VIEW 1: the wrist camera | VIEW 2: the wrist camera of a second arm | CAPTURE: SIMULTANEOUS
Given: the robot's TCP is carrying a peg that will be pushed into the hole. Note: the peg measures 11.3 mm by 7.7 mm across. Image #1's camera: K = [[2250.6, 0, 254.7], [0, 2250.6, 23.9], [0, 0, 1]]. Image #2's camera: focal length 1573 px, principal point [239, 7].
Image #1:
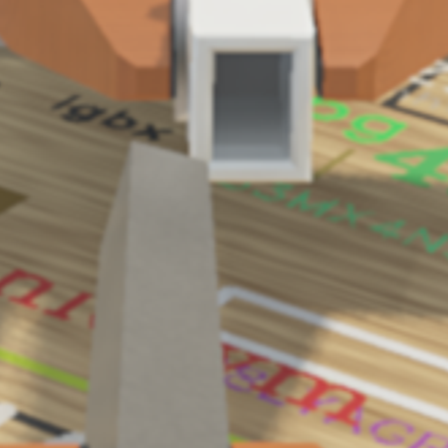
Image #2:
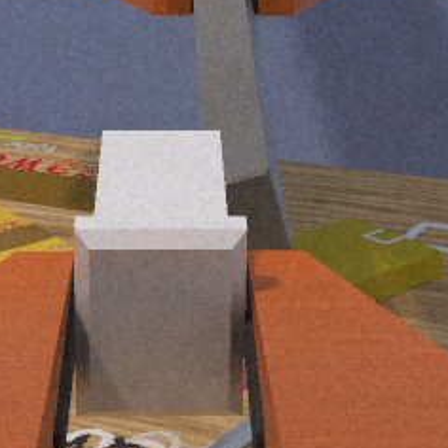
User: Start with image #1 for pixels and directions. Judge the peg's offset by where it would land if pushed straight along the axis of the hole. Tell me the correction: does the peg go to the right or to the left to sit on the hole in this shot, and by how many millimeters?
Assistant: To the right, 10 millimeters

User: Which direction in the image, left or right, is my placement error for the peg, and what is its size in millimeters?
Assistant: Left, 10 mm

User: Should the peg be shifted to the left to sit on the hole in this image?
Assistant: No

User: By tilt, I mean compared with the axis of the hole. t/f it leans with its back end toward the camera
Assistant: true

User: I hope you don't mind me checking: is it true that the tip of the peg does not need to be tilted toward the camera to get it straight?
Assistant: No

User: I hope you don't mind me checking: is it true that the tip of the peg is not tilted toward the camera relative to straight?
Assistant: Yes

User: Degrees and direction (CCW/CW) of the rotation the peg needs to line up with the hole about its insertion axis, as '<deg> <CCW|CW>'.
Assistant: 16 CCW

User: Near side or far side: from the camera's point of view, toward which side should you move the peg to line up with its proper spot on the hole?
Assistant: Near side

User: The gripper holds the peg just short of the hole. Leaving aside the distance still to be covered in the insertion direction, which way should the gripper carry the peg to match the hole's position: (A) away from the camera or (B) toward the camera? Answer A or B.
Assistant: B
